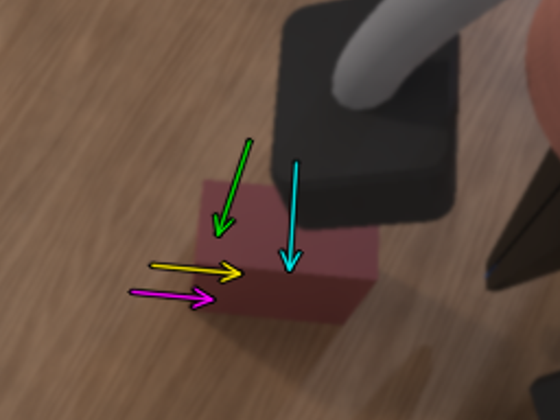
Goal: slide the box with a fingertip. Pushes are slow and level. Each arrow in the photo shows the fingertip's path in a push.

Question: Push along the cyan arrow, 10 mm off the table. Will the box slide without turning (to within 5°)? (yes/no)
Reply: no
